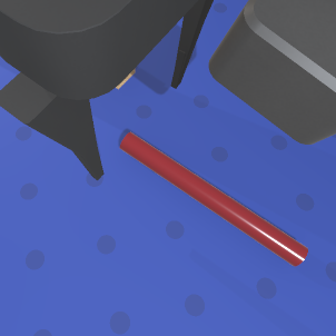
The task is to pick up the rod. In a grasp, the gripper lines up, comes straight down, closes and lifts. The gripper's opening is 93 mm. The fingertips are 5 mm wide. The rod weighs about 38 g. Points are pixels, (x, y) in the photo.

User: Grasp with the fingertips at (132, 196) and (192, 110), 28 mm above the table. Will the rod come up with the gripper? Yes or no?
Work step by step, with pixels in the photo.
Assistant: Way in: clear.
Between the pads: nothing. They close 10 mm short of it.
Answer: No
